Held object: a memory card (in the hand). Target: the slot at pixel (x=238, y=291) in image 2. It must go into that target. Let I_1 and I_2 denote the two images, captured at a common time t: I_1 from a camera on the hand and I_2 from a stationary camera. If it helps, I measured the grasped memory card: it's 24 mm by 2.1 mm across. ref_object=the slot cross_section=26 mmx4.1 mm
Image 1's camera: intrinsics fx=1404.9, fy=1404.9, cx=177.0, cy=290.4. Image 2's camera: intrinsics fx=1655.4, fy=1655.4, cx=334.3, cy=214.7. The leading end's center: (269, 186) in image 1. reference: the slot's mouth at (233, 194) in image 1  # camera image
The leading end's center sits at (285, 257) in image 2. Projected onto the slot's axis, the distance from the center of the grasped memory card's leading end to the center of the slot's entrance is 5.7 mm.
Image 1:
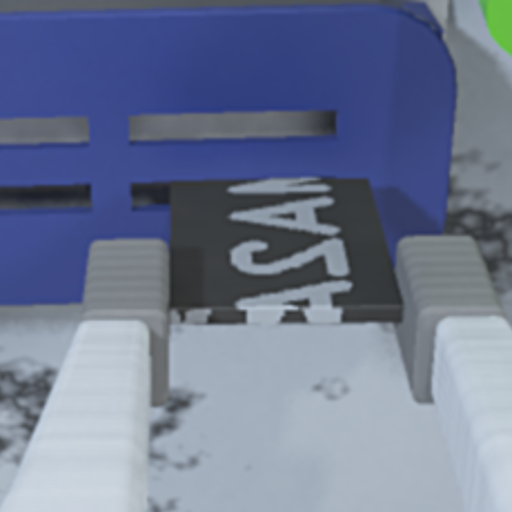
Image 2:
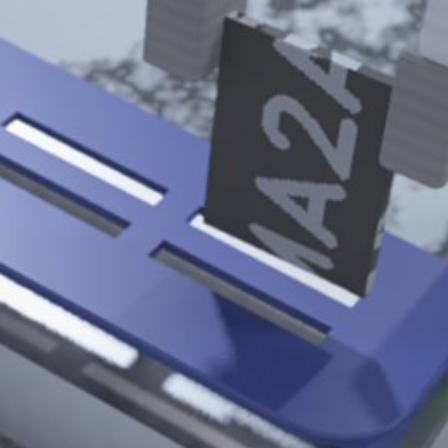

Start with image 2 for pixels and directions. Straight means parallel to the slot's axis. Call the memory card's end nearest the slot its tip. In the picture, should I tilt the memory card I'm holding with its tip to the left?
Yes
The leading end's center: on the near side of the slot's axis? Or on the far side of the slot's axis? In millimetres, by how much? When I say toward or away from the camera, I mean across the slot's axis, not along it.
2 mm to the far side
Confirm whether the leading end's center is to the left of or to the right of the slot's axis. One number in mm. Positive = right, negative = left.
5
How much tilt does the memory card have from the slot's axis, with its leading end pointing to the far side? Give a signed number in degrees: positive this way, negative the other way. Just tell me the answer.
-1.1
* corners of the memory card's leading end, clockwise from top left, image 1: (170, 179), (368, 177), (367, 192), (171, 195)
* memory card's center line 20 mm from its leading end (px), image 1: (279, 261)
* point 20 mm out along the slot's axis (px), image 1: (247, 267)
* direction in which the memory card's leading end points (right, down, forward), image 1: [0.00, -0.48, 0.88]
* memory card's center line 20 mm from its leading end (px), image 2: (304, 132)
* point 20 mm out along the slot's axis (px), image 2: (261, 173)
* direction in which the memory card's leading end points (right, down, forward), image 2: [-0.13, 0.77, 0.63]
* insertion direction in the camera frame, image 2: [-0.17, 0.75, 0.64]
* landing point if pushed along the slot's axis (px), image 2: (278, 289)
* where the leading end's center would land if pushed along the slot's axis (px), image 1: (264, 167)
